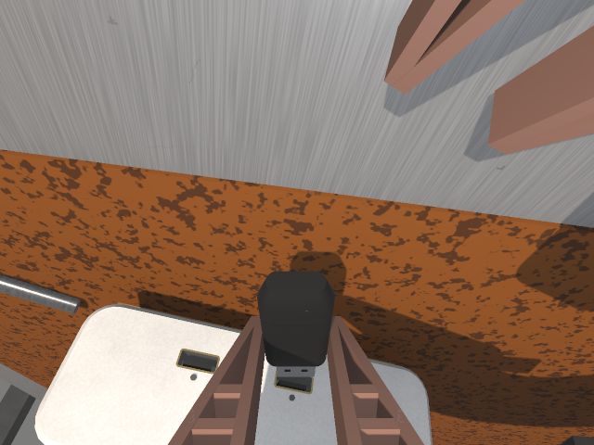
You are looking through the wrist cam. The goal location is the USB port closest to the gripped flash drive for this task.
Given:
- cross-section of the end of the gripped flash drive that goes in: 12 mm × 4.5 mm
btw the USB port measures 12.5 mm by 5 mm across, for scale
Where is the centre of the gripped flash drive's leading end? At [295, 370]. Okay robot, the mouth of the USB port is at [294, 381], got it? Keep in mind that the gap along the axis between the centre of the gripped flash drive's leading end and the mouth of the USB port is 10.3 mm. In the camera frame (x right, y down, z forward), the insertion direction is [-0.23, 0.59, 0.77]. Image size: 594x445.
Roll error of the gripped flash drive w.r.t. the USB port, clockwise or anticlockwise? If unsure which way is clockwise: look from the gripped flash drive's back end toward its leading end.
Anticlockwise
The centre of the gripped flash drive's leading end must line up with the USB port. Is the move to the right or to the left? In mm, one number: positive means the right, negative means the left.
1.8
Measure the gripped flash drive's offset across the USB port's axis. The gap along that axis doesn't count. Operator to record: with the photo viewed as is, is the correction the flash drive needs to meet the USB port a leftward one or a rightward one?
Rightward
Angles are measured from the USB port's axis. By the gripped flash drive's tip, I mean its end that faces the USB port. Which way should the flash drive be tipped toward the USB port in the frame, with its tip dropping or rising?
rising
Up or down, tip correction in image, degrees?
Up 6°
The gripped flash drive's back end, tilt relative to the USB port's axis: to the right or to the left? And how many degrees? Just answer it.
Left, 13 degrees
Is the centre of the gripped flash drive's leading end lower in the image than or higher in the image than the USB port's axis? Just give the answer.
Higher
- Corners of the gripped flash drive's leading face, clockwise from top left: [277, 363], [314, 363], [314, 377], [277, 377]
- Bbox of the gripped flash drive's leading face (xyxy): [277, 363, 314, 377]
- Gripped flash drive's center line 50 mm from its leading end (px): [295, 285]
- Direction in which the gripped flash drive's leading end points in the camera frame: [0.00, 0.68, 0.73]
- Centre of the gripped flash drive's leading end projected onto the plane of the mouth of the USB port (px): [289, 378]
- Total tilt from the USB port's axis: 15 degrees
